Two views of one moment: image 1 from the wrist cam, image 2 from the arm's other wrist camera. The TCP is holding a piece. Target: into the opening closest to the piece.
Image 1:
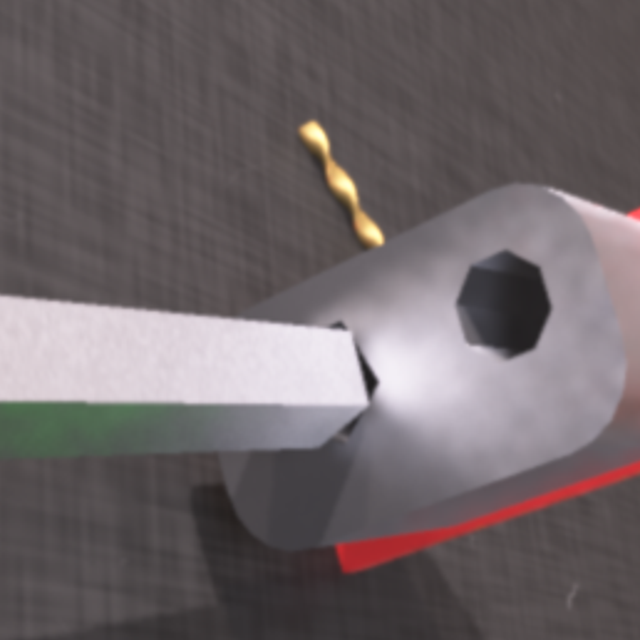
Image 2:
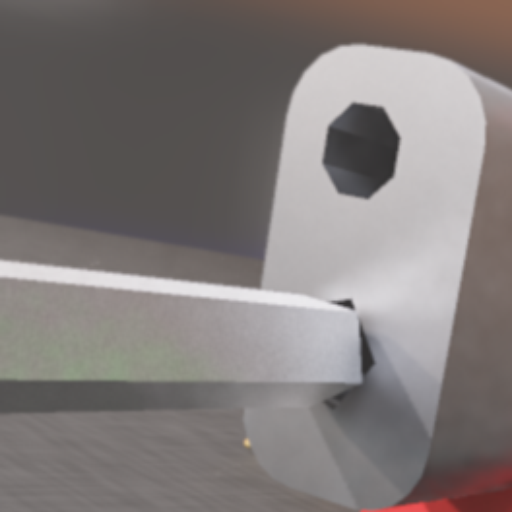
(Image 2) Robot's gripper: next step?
Turn the piece 20° counterclockwise, as seen from its tail end. Then push it straight in.
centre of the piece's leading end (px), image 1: [320, 383]
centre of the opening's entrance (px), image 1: [326, 383]
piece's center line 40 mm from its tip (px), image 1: [82, 374]
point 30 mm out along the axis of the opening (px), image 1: [162, 377]
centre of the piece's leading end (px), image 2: [322, 350]
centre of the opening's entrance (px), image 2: [327, 350]
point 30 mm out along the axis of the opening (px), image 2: [175, 343]
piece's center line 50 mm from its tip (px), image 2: [25, 336]
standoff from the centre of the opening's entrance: 1.3 mm
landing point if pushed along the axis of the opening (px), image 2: [328, 350]
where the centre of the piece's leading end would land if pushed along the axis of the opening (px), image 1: [327, 383]
